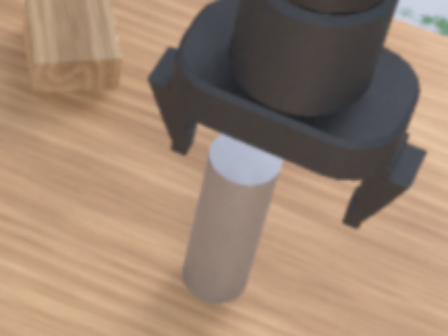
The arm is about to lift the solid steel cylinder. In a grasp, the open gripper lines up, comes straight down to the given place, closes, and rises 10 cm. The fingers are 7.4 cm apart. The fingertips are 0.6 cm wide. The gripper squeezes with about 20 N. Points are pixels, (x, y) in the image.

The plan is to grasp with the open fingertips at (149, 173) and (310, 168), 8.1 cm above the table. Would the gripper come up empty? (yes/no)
no
